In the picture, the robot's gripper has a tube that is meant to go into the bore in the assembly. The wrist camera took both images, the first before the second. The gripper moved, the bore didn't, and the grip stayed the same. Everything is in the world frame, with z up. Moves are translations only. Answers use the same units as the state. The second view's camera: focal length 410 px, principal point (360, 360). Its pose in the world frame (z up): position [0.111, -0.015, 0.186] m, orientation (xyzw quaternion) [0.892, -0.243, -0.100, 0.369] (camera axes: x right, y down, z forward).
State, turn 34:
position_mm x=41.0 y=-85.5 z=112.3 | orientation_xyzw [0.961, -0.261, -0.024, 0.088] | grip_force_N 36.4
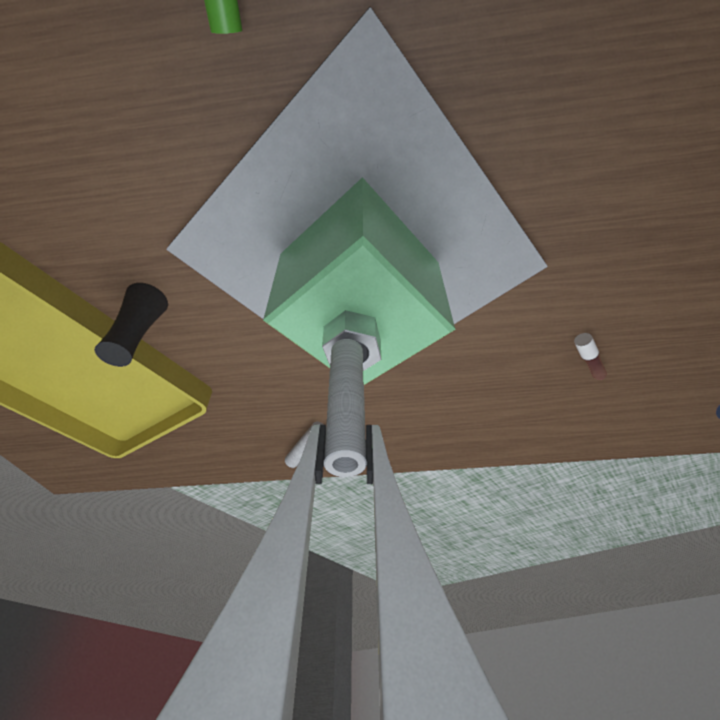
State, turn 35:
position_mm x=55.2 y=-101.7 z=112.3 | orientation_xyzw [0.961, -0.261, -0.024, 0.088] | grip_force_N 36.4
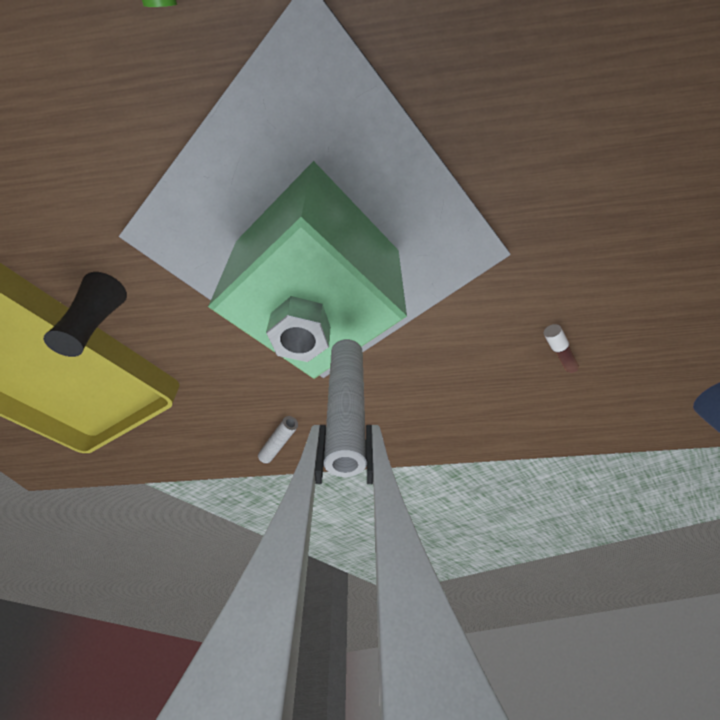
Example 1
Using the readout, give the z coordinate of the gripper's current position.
112.3 mm

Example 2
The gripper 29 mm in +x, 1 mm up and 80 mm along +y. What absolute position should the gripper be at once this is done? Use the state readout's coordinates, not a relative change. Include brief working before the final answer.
Now at x=55.2 y=-101.7 z=112.3
Move by x=29.0 y=80.0 z=1.0
x: 55.2 + 29.0 = 84.2
y: -101.7 + 80.0 = -21.7
z: 112.3 + 1.0 = 113.3
So: x=84.2 y=-21.7 z=113.3

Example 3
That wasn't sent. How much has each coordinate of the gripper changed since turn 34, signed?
x=14.2 y=-16.2 z=0.0
